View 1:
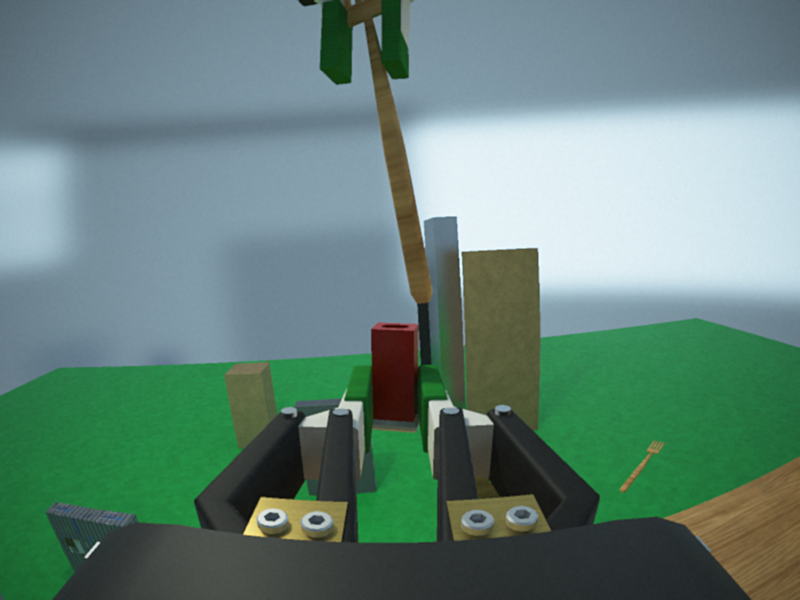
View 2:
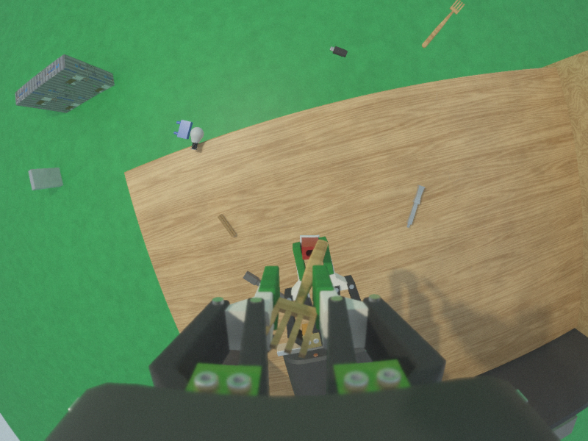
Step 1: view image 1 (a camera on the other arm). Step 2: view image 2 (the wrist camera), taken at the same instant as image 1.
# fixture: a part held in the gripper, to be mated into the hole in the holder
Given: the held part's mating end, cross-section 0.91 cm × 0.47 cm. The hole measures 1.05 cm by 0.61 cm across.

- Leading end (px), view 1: [423, 302]
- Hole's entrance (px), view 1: [395, 326]
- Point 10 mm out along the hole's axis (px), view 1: [395, 299]
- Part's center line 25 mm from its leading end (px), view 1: [411, 239]
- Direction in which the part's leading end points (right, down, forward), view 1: [0.18, 0.98, 0.12]
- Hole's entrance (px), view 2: [311, 253]
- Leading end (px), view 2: [322, 241]
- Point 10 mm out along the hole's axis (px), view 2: [312, 256]
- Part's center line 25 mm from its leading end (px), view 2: [319, 249]
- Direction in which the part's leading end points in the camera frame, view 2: [0.18, -0.17, 0.97]
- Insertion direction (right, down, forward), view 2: [0.00, -0.17, 0.99]
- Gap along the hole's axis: 7 mm
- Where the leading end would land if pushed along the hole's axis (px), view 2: [322, 239]
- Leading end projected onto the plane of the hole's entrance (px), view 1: [423, 320]
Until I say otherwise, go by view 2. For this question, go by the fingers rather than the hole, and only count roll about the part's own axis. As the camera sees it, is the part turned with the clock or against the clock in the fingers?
with
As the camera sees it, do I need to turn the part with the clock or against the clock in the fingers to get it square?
against
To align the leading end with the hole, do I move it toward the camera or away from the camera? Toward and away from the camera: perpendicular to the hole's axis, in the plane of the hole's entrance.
Away
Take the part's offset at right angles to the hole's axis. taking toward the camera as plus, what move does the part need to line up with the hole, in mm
-9 mm
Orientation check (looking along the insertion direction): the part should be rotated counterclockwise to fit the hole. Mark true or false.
True
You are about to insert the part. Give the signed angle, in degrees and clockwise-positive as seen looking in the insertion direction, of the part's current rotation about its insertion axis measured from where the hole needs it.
+15°
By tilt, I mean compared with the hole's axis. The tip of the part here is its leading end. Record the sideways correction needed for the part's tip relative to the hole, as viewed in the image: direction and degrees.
Left, 10°
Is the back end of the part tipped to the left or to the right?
left
